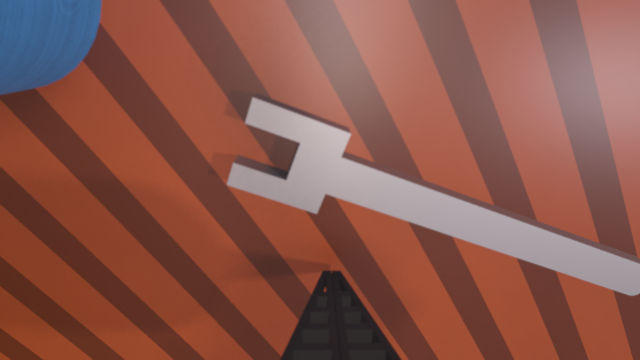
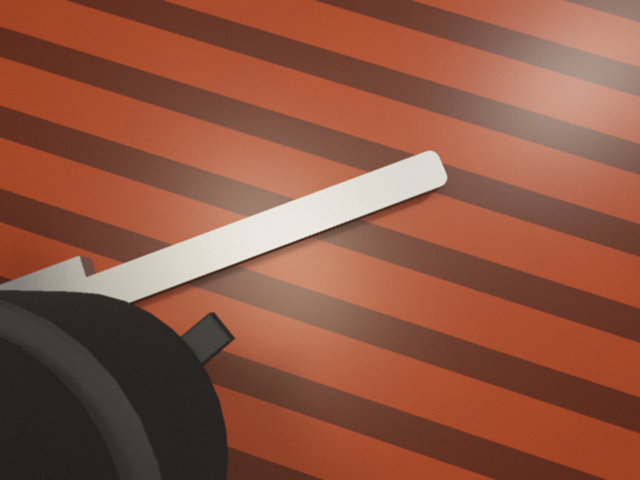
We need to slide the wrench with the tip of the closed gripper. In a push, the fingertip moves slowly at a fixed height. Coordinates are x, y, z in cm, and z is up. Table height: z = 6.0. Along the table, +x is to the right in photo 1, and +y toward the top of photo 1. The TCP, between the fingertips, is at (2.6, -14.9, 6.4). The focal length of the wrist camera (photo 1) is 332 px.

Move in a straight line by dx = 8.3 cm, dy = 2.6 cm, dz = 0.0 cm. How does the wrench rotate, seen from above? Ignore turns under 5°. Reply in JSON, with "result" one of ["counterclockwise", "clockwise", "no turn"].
{"result": "counterclockwise"}

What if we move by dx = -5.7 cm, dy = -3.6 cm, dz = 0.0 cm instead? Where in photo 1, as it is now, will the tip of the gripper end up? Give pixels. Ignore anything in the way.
(214, 335)

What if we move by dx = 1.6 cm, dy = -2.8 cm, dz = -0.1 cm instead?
(364, 317)

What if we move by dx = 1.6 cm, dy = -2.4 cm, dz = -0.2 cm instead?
(362, 310)

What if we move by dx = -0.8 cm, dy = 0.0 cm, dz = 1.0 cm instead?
(314, 289)
